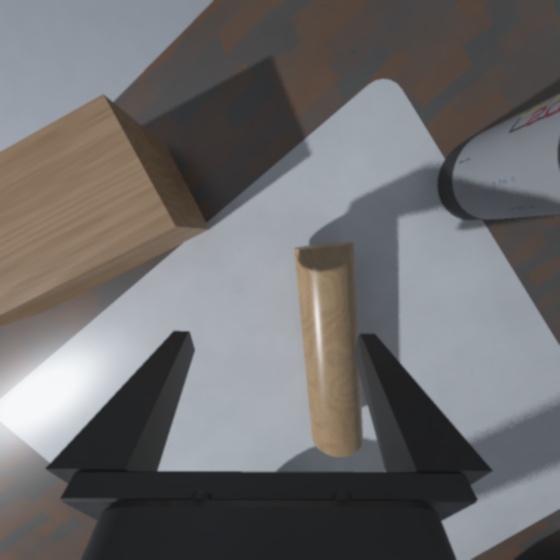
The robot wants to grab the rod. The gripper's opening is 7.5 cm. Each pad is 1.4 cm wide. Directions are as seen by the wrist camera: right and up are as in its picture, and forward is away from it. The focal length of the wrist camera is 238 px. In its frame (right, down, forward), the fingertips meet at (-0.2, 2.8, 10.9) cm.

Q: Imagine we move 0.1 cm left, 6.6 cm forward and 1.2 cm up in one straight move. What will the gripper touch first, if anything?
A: The rod
